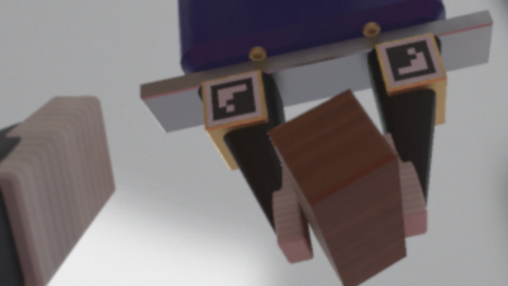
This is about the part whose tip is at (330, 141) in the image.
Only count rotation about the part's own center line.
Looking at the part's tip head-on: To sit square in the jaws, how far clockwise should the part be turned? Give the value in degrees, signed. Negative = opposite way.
19
